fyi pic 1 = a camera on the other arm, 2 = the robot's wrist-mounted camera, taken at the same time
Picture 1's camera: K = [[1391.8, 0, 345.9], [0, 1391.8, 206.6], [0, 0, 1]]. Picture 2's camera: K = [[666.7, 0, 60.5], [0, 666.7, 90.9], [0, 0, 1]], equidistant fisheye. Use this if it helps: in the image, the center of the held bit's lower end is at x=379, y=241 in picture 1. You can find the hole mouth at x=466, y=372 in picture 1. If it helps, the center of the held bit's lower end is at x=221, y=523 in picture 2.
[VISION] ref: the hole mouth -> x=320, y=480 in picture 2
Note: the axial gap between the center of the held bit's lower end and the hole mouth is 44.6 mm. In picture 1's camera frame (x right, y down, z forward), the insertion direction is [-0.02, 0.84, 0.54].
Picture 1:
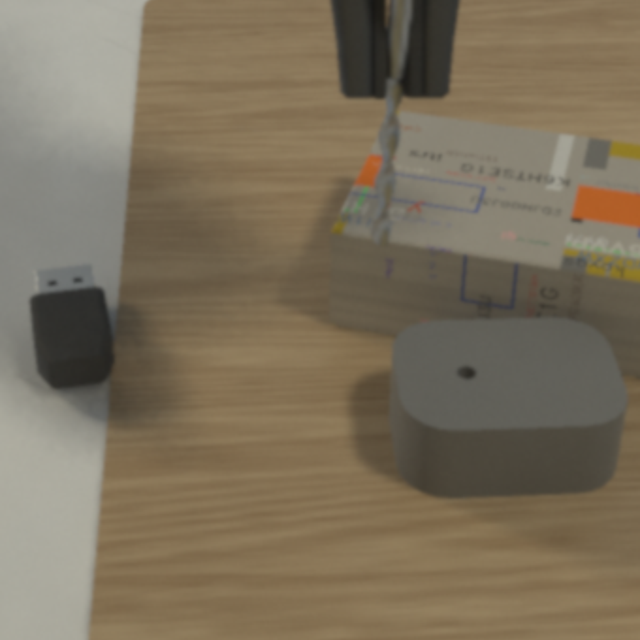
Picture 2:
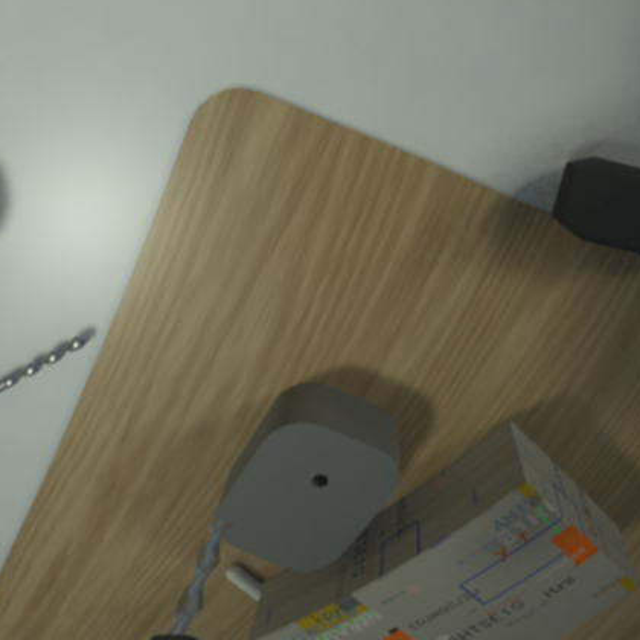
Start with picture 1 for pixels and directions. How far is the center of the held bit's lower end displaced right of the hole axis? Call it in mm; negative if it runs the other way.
-15.8

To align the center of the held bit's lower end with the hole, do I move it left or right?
right

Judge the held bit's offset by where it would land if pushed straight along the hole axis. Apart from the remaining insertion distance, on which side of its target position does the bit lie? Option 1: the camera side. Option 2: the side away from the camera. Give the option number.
1

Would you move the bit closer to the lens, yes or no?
No

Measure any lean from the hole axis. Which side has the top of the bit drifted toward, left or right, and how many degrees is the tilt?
Right, 2°

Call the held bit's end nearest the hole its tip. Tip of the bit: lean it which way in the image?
Right
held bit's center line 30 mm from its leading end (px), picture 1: x=395, y=64
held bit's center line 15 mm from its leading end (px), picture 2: x=191, y=601
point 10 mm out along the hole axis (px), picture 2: x=315, y=511
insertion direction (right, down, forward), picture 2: [0.41, -0.12, 0.90]
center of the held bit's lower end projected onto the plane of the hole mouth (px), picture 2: x=268, y=372
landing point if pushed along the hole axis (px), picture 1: x=371, y=460

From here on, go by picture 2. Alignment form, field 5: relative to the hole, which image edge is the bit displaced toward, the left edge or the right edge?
Left edge

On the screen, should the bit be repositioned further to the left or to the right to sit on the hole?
It should be repositioned further to the right.

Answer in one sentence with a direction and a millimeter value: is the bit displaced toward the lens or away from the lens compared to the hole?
It is displaced 25.9 mm toward the lens.

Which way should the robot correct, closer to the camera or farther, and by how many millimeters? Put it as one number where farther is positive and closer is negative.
+25.9 mm

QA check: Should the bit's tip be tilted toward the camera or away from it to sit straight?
The tip should be tilted 2° away from the camera.
